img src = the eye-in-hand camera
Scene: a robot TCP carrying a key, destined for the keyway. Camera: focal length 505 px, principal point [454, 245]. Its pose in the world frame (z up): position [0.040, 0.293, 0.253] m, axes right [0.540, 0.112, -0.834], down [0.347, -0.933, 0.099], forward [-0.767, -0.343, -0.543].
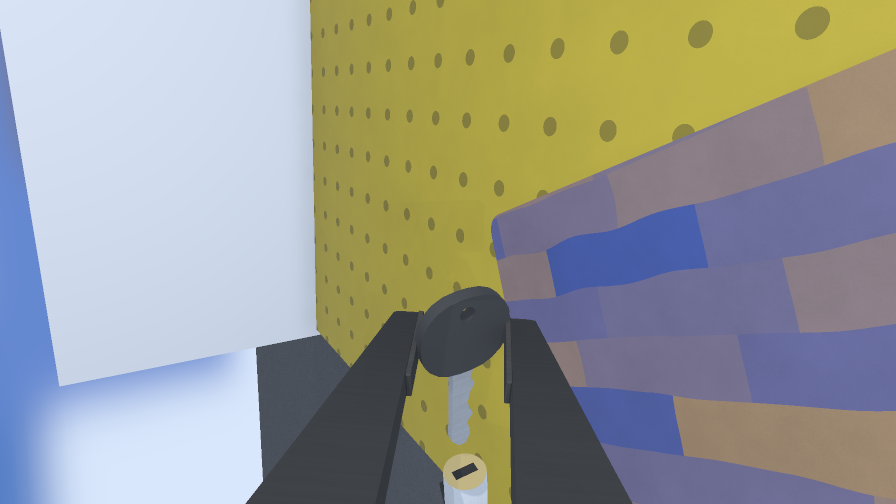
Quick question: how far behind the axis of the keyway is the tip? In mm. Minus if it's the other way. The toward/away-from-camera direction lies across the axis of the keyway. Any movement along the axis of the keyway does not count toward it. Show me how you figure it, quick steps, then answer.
Tip at [460, 440], keyway at [464, 471]
Gap along the axis ≈ 10.4 mm
Pushed straight in, it lands at [461, 467]
Its miss has a component of 4.3 px away from the viewer
Scale that way ≈ 2.89 px/mm
Offset = 4.3 / 2.89 = 1.5 mm
Answer: 1.5
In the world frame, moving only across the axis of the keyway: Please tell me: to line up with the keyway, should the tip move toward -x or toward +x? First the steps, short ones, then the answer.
Move to the right ≈ 0.9 mm, along [0.53, 0.15, -0.84]
Move away from the viewer ≈ -1.5 mm, along [-0.85, 0.09, -0.52]
x: 0.9 × 0.53 + -1.5 × -0.85 = 1.8 mm
Answer: +x
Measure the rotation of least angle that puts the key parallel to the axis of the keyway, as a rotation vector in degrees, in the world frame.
[-2, -1, 8]
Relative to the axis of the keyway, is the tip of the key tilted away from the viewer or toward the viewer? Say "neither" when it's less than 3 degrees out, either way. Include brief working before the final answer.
Tip at [460, 440]
50 mm back along its center line: [464, 302]
If it were straight, that would be at [454, 285]
The difference has a component of 15.4 px toward the viewer
At about 2.24 px/mm, that's 15.4 / 2.24 = 6.9 mm
Its back end leans asin(6.9 / 50) = 8° that way, so its tip points away from the viewer
Answer: away
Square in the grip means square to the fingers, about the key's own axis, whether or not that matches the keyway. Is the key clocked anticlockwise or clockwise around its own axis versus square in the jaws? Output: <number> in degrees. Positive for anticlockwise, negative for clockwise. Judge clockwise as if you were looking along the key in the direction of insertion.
31
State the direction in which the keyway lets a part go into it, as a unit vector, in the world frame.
[0.00, -0.98, -0.17]
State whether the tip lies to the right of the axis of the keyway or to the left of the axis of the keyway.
left
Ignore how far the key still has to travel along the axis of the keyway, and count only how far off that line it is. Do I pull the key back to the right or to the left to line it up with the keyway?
right
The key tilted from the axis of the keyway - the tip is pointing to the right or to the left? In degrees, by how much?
left, 2 degrees
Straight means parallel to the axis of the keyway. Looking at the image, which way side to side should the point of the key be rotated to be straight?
Right
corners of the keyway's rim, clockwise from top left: [451, 472], [473, 462], [478, 469], [456, 480]
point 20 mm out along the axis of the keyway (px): [462, 418]
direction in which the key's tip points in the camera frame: [-0.01, 0.83, 0.55]
